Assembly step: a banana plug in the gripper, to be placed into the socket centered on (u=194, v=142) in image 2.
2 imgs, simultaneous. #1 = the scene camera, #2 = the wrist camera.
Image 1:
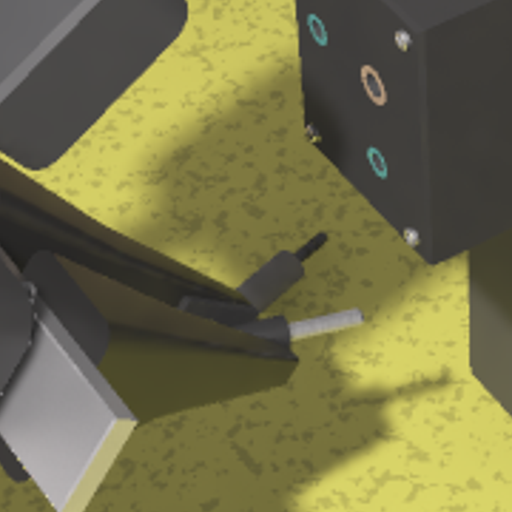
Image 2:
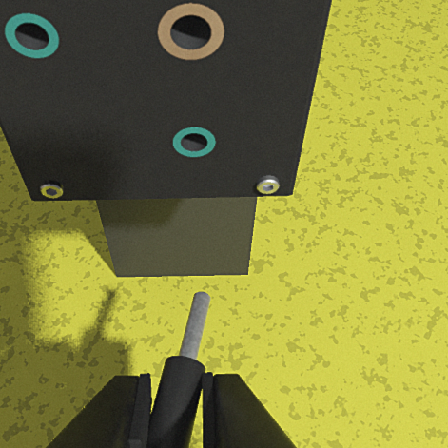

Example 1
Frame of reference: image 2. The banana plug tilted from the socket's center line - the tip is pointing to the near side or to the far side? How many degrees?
5 degrees to the far side

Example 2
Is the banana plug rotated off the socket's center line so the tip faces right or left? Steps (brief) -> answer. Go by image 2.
Tip at [202, 294]
30 mm back along its center line: [172, 420]
If it were straight, that would be at [205, 428]
The difference has a component of 33.1 px left
At about 5.04 px/mm, that's 33.1 / 5.04 = 6.6 mm
Its back end leans asin(6.6 / 30) = 13° that way, so its tip points right
=> right

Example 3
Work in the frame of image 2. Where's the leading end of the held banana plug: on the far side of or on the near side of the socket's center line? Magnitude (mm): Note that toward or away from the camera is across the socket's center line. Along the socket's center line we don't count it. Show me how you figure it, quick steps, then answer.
Image 2: tip at [202, 294], socket at [194, 142]
Image 1: tip at [361, 316], socket at [377, 162]
Let g be the gap along the axis, d the offset away from image 2's camera, and s the offset to the right in image 2
s ≈ 1.2 mm
In image 2 it looks 34.3 mm out along the axis: 0.74 g + 0.68 d - 0.01 s = 34.3
In image 1 it looks 30.0 mm across the axis (down is positive): 0.68 d + 0.73 s = 30.0
Solving: g = 7.0 mm, d = 42.8 mm
=> 42.8 mm to the far side

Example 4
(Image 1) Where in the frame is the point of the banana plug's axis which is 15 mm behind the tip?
[298, 330]

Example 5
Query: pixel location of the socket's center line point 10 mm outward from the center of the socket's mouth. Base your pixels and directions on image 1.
[338, 180]

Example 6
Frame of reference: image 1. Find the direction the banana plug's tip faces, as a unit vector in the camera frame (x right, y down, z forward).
[0.91, -0.19, 0.36]

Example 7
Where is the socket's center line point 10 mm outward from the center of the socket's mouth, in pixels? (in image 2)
[194, 188]

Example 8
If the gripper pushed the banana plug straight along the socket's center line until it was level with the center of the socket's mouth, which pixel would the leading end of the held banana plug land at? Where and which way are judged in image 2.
[202, 268]

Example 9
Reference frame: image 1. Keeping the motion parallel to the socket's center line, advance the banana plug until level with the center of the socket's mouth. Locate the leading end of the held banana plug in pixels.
[387, 303]

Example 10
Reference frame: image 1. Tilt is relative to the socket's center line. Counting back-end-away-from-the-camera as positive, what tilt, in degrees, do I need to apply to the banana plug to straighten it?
-5 degrees

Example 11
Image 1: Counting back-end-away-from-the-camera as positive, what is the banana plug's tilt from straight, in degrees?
5 degrees
